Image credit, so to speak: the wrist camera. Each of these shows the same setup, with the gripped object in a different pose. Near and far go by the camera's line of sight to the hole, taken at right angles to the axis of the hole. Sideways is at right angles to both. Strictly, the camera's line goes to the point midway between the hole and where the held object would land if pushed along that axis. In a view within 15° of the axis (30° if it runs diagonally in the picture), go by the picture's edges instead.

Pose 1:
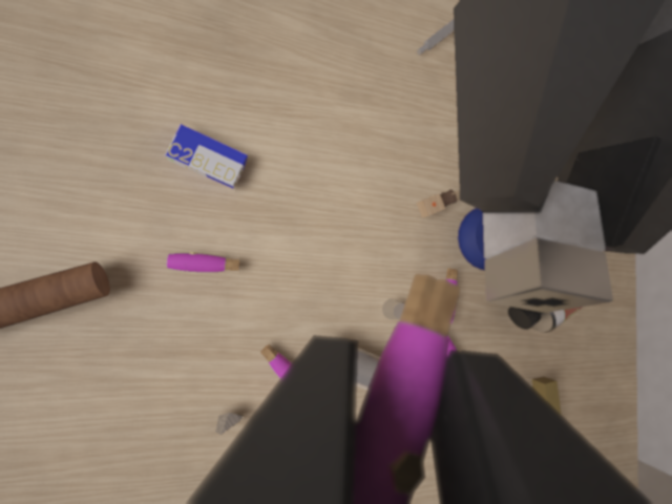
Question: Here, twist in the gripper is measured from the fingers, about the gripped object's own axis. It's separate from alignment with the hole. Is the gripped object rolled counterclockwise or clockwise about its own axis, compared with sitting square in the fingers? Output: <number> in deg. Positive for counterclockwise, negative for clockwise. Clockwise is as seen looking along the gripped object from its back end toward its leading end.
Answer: -27
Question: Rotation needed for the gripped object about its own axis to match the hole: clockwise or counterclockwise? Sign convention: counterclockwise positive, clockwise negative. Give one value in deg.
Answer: +15
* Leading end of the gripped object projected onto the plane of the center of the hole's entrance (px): (437, 275)
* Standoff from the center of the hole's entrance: 1 mm

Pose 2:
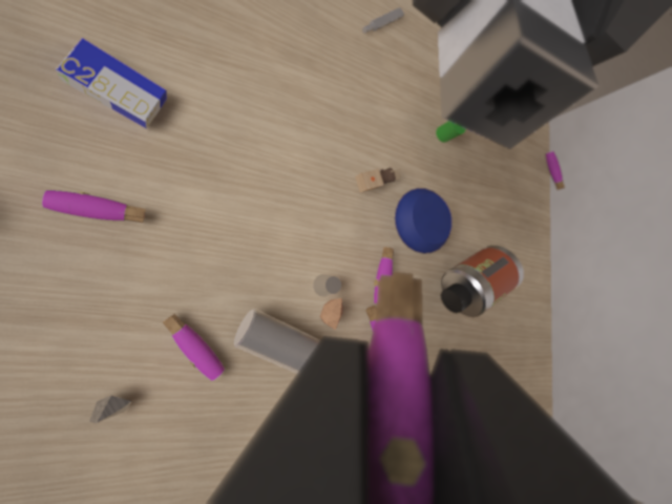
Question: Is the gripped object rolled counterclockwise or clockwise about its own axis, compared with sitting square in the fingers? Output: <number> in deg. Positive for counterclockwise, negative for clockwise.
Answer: 0
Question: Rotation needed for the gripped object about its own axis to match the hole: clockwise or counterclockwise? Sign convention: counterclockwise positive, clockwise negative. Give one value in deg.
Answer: -23
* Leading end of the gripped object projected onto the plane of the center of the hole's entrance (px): (402, 183)
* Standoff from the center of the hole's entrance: 22 mm

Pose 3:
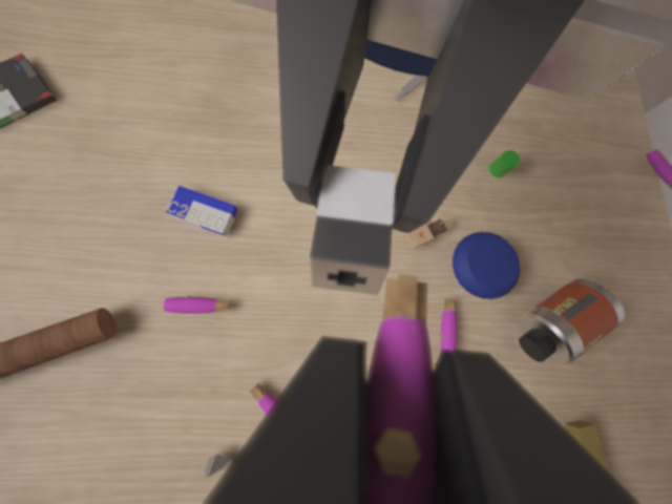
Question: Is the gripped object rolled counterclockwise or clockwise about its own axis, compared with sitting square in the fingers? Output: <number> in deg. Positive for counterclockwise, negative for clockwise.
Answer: +7
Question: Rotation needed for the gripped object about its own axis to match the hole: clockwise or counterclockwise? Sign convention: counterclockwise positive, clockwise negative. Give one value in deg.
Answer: -9
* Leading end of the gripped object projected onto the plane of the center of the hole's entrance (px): (406, 276)
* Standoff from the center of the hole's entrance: 2 mm

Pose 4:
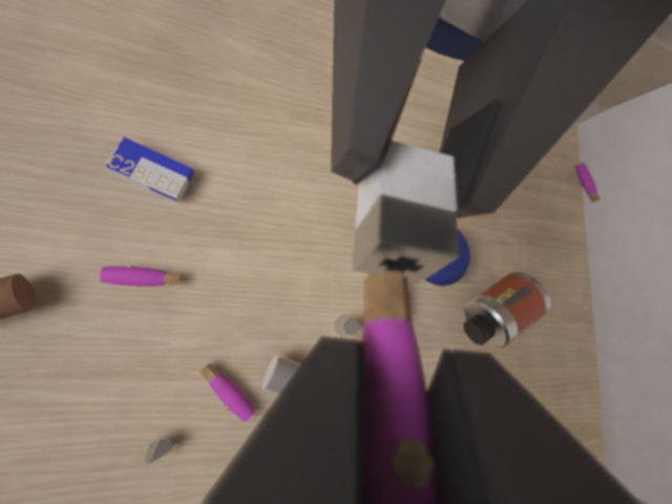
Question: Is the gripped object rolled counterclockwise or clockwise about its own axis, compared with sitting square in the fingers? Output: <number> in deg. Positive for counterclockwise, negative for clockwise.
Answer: -11
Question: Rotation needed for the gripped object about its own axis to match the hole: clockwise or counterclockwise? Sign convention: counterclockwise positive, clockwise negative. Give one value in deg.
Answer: -3
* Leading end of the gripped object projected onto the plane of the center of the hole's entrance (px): (385, 261)
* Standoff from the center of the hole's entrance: 3 mm

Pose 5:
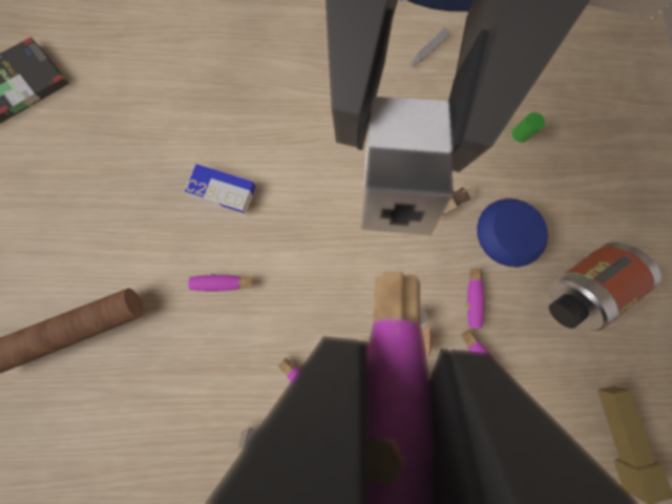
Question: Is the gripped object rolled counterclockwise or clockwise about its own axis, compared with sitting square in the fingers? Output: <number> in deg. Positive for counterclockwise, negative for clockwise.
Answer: +25
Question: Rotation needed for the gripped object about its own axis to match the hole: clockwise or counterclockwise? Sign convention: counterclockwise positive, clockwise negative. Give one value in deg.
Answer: -24
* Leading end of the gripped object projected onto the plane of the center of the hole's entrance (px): (398, 221)
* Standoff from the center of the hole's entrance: 12 mm

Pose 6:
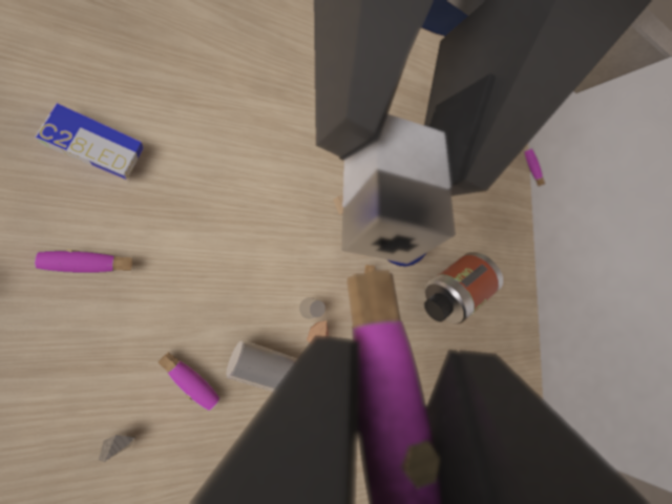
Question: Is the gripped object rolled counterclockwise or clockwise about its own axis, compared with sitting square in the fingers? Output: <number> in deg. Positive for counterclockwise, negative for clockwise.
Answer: -25
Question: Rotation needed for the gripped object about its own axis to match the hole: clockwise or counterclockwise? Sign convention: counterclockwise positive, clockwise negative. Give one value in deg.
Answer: +3
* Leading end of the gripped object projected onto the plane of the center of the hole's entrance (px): (369, 243)
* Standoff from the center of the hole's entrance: 6 mm

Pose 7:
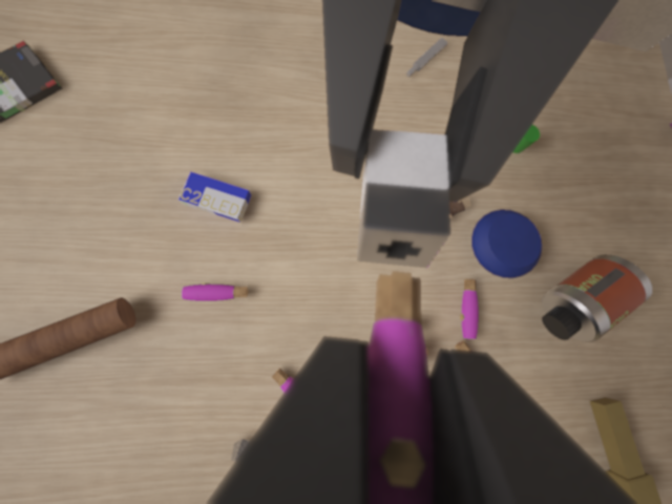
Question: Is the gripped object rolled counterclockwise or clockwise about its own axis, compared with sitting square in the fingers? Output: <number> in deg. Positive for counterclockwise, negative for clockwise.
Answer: 0
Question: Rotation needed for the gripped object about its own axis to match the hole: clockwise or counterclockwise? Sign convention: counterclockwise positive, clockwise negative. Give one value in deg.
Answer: 0
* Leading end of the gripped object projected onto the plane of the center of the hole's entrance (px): (398, 250)
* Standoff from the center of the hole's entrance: 6 mm
